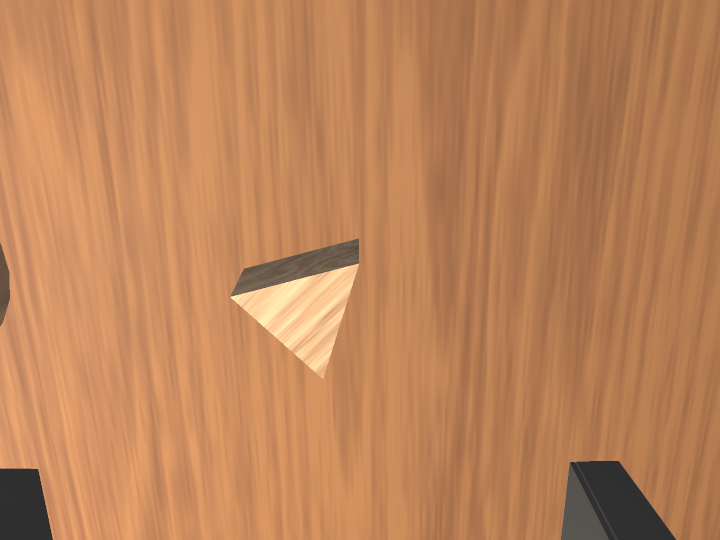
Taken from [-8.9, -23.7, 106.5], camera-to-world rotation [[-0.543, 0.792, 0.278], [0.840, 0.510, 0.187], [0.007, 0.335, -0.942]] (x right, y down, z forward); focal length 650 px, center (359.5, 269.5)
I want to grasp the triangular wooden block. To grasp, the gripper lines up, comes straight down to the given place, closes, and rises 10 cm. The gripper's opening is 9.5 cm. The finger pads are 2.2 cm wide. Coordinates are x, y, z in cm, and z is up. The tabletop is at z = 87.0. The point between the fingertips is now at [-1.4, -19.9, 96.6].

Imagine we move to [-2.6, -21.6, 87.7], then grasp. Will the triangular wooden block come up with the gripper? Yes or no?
Yes

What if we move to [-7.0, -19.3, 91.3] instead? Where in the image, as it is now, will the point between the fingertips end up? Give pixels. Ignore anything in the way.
[465, 211]

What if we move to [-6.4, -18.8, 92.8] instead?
[478, 264]
